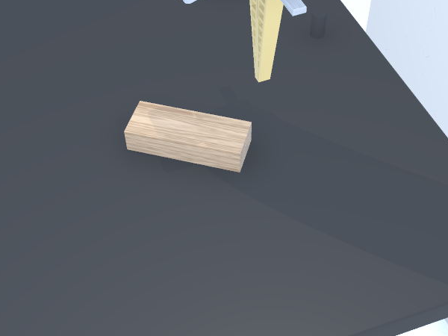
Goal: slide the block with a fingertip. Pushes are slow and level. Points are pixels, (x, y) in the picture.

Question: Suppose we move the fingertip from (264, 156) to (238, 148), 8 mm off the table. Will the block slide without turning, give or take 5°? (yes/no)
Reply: yes
